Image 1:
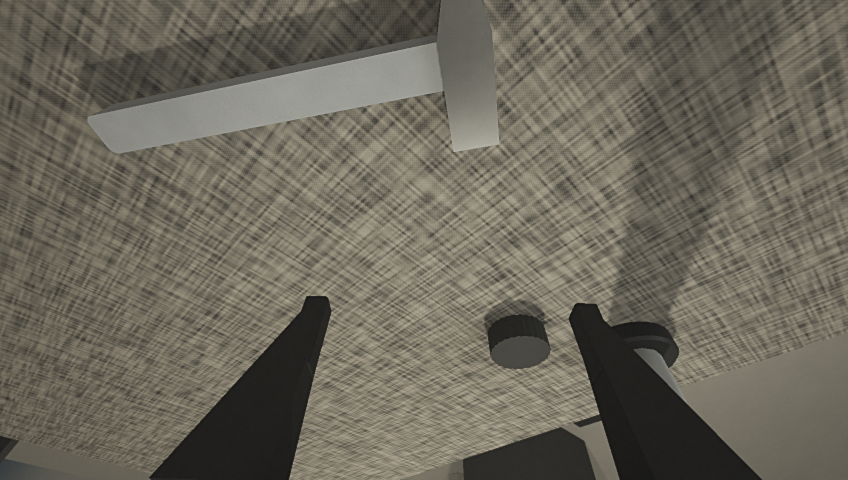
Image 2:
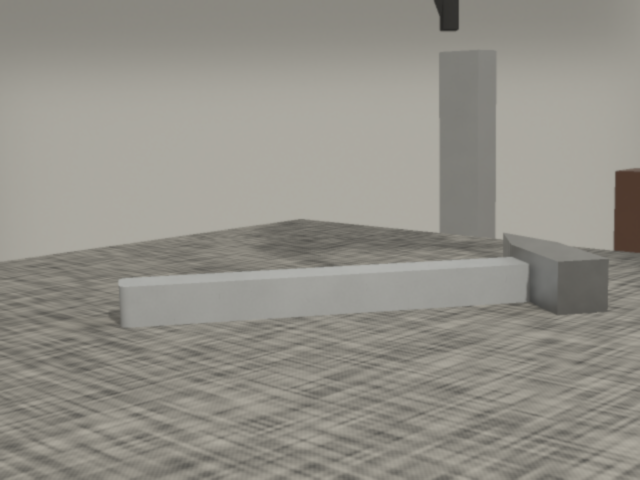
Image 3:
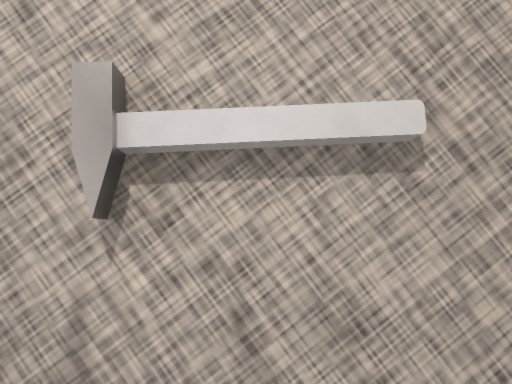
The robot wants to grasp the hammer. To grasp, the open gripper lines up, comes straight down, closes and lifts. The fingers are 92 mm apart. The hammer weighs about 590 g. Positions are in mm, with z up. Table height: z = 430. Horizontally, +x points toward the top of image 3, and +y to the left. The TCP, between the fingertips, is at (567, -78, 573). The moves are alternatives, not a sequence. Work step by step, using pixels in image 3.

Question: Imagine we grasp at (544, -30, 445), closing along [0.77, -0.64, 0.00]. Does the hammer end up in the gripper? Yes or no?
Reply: Open fingertips: (15, 137) and (102, 44)
Their height above the table: 15 mm
Way in: clear.
The fingers overlap it by 13 mm from their tips.
They only catch its edge, so the first finger pushes it aside.
Answer: No

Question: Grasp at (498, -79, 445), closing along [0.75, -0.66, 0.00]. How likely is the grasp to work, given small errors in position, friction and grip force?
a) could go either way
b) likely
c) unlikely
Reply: Open fingertips: (78, 201) and (168, 106)
Their height above the table: 15 mm
Way in: clear.
The fingers overlap it by 13 mm from their tips.
They meet a corner or a slope.
That's too steep for friction to hold.
Answer: c
